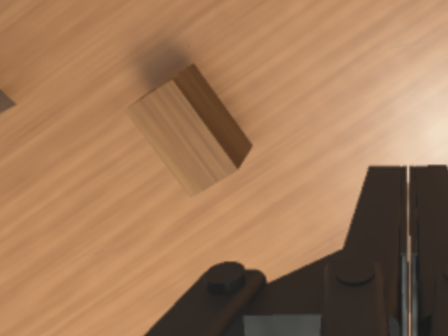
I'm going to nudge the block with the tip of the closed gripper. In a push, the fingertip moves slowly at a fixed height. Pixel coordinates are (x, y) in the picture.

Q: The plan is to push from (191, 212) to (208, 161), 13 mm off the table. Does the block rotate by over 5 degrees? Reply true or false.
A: true
